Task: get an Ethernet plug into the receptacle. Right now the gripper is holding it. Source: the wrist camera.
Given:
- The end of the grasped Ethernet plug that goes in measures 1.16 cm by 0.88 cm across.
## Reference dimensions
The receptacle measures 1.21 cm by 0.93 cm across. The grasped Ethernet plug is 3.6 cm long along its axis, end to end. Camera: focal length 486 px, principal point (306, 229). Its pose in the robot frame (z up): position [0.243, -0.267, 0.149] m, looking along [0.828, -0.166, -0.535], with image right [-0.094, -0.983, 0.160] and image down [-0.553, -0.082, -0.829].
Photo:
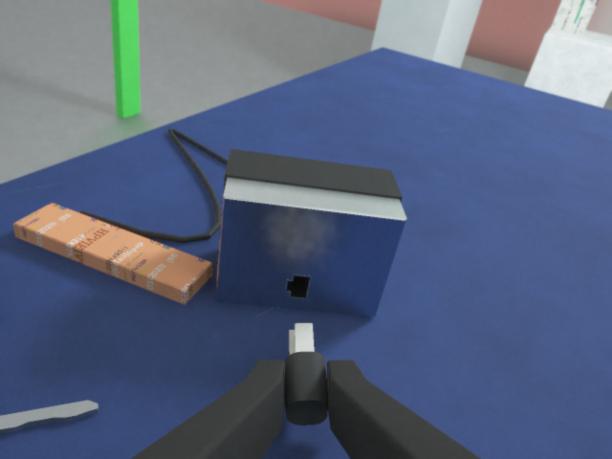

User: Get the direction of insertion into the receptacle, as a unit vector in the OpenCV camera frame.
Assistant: [-0.03, -0.55, 0.84]

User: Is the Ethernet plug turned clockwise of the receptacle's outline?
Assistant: No.

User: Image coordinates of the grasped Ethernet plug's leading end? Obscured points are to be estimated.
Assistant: (303, 333)

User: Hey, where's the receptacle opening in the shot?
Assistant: (299, 286)

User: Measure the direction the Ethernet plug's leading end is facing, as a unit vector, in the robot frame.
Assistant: [1.00, -0.06, 0.00]

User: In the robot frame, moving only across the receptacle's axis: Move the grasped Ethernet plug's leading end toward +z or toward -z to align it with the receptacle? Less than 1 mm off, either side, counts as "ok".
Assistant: ok

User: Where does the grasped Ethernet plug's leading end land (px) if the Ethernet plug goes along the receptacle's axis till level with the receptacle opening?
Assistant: (301, 287)

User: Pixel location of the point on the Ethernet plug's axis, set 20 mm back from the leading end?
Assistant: (305, 375)

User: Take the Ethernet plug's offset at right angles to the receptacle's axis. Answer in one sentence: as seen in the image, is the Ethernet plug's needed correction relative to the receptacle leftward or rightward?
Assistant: Its needed correction is leftward.

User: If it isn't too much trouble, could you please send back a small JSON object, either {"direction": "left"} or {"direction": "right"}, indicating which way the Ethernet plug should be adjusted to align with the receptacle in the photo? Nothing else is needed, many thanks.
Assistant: {"direction": "left"}

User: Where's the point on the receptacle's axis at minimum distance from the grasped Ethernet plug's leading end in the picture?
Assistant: (301, 333)

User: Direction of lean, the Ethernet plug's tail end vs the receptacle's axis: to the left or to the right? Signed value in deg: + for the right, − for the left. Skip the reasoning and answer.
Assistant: 0

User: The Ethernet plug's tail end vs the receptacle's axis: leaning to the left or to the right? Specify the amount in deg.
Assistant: 0 deg

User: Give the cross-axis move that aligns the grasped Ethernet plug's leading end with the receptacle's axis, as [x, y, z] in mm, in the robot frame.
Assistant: [0.0, 0.8, 0.0]

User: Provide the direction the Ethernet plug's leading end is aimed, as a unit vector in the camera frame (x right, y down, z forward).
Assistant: [-0.03, -0.55, 0.84]

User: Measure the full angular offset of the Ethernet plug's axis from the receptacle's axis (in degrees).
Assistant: 0
